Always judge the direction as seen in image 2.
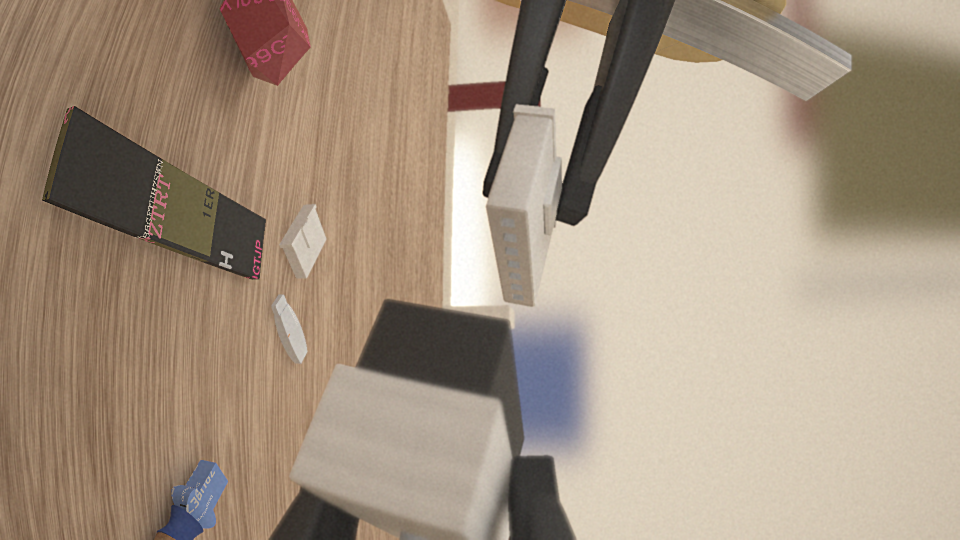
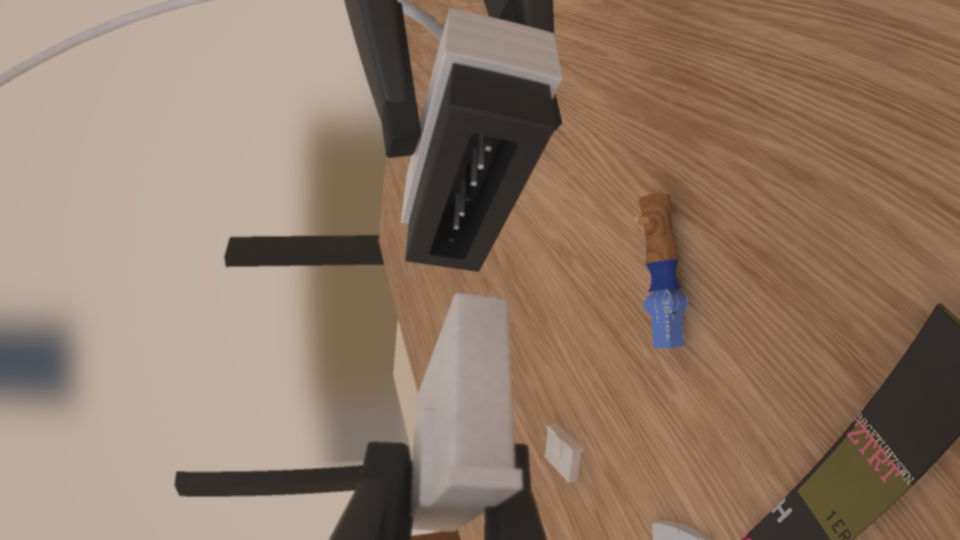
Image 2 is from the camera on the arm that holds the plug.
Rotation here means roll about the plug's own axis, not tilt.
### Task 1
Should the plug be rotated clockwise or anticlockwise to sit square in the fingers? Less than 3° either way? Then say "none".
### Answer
Anticlockwise
